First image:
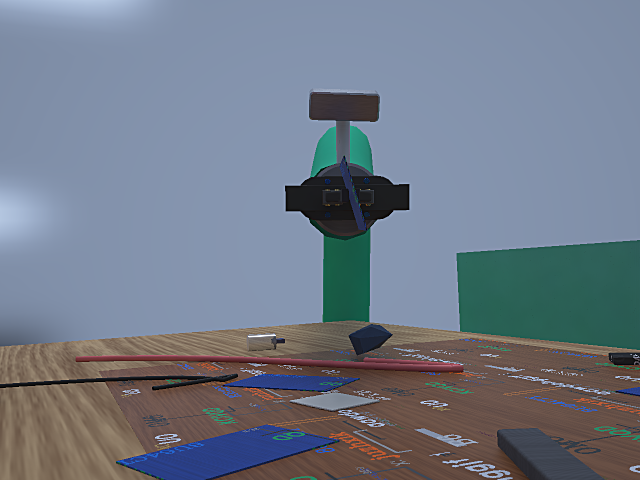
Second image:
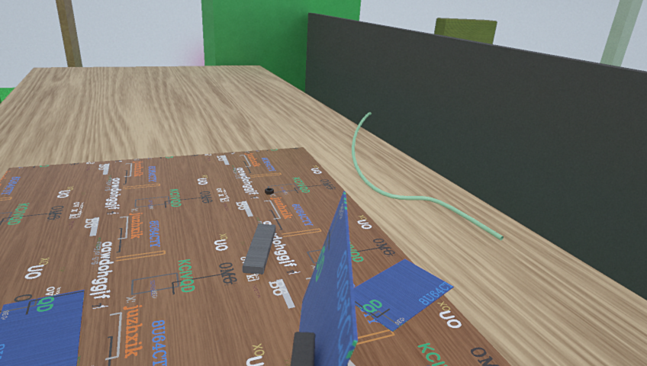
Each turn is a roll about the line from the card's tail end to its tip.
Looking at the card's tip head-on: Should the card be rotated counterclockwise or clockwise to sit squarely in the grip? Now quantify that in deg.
Clockwise, 16.5°
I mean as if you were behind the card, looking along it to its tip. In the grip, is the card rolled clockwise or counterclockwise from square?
Clockwise
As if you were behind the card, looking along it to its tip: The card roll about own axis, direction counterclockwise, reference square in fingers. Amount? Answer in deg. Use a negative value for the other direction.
-16.5
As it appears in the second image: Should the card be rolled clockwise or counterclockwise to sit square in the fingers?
Counterclockwise
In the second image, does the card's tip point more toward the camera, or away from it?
Away
